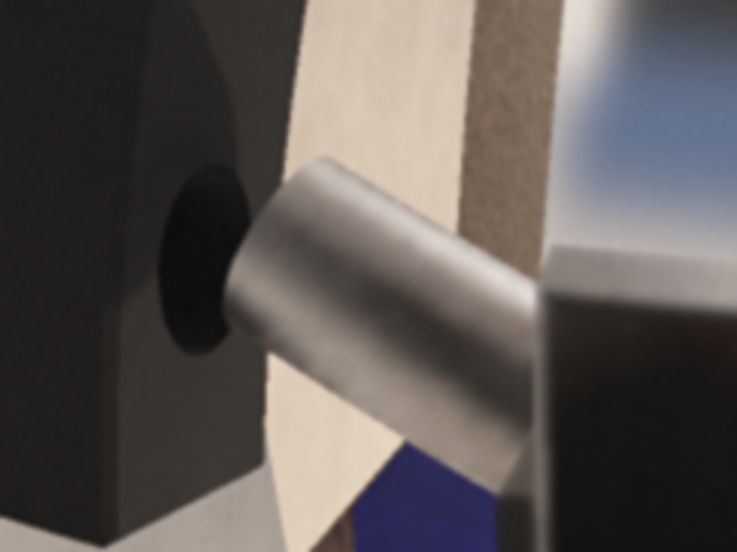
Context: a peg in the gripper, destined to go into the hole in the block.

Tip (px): (282, 242)
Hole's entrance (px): (208, 260)
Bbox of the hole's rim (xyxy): [158, 162, 252, 356]
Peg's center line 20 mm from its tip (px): (399, 317)
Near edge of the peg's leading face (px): (244, 239)
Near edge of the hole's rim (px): (159, 254)
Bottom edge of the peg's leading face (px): (237, 327)
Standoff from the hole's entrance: 12.7 mm
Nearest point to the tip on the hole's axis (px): (284, 271)
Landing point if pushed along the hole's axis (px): (205, 232)
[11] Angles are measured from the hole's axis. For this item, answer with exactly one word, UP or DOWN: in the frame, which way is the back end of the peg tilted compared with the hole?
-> DOWN
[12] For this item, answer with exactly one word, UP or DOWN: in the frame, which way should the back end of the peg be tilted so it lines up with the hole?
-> UP
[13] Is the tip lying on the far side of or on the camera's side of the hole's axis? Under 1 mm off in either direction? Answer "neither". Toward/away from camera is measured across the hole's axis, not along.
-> Camera's side
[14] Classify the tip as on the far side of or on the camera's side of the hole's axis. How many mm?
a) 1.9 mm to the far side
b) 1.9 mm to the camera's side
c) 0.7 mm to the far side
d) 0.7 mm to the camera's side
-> b
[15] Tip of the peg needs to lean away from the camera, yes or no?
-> Yes
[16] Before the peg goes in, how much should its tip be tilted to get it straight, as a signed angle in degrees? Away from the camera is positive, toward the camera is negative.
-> +5°
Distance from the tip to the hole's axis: 4.3 mm
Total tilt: 24 degrees
